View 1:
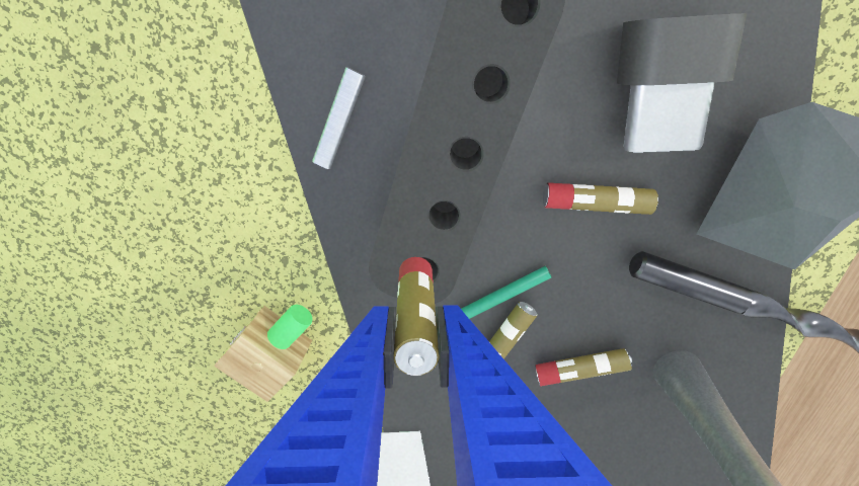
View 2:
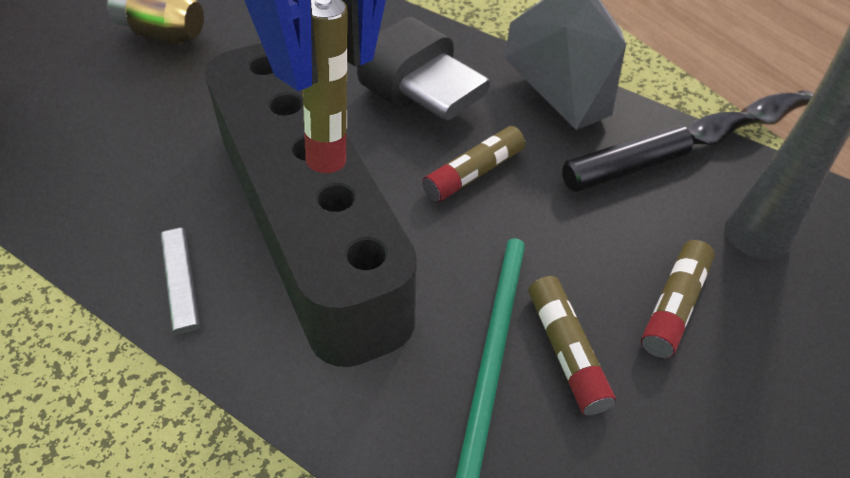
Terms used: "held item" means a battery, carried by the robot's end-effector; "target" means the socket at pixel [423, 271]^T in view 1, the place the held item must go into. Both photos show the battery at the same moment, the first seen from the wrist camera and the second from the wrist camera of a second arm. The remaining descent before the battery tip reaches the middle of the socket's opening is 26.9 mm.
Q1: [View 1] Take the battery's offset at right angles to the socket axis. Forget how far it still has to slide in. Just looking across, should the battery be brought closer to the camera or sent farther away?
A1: farther away
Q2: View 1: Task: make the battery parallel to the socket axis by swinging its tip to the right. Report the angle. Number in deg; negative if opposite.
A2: 5
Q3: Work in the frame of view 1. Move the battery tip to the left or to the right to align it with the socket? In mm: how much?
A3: Right, 2.9 mm
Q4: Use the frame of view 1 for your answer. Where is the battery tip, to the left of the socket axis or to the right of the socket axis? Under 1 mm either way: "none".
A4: Left
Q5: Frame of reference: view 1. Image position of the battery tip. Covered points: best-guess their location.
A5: [415, 271]
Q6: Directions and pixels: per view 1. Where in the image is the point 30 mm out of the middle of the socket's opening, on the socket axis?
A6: [417, 313]
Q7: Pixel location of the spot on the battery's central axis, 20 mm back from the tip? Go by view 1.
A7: [415, 303]
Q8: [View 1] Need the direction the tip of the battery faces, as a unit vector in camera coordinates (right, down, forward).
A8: [-0.03, -0.40, 0.92]
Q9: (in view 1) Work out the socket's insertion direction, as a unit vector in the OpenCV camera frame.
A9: [0.06, -0.40, 0.92]
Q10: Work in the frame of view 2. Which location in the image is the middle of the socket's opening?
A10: [366, 253]
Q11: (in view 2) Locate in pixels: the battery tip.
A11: [326, 160]
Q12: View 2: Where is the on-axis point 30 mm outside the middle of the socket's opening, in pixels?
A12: [361, 179]
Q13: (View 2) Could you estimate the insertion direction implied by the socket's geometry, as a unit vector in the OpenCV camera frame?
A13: [-0.02, 0.64, 0.77]
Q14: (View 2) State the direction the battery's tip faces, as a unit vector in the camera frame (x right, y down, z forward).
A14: [-0.09, 0.68, 0.73]
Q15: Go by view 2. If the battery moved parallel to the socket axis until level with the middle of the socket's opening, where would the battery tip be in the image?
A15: [334, 227]
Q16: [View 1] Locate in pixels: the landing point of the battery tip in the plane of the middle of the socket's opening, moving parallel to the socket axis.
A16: [422, 238]
